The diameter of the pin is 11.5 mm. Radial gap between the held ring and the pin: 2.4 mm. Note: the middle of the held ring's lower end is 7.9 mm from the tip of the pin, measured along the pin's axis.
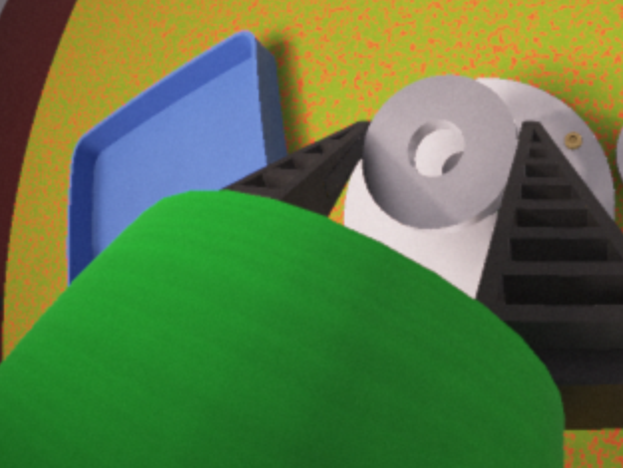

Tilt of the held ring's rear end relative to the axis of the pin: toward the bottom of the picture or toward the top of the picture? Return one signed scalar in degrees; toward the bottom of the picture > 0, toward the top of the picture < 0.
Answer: 1
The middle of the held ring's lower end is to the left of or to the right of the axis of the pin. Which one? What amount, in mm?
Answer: 3 mm left
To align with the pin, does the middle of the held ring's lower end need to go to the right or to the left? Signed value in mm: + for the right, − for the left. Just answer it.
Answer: 3
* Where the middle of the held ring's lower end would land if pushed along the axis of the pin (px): [450, 165]
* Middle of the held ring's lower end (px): [442, 155]
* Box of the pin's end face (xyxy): [441, 151, 479, 188]
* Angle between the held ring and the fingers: 50°
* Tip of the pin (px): [460, 169]
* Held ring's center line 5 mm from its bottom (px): [436, 149]
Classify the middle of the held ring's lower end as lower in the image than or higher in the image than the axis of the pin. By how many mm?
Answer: 1 mm higher
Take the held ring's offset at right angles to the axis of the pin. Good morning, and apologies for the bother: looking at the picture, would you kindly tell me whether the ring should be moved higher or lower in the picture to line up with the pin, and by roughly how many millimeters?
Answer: Lower, by 1 mm
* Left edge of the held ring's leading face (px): [371, 156]
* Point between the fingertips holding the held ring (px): [446, 128]
